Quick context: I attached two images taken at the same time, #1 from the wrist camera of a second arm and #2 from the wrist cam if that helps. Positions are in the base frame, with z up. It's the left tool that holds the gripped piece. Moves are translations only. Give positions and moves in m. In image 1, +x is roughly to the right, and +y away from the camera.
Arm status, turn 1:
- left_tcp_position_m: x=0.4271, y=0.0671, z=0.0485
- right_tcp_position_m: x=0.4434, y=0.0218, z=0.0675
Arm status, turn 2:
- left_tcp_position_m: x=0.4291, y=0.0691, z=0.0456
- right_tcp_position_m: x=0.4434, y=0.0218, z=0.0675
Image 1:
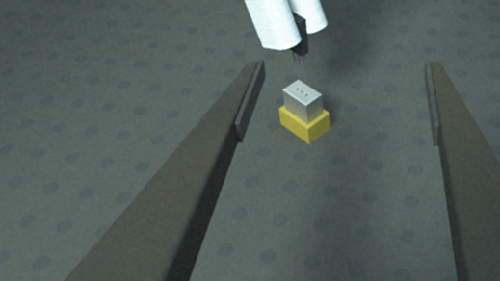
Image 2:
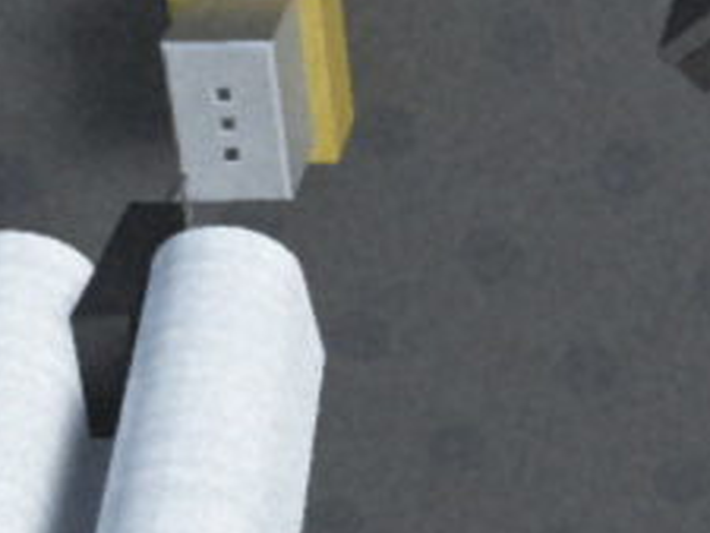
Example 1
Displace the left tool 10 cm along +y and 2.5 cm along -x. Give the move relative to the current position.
x=-0.0250, y=0.1000, z=0.0000
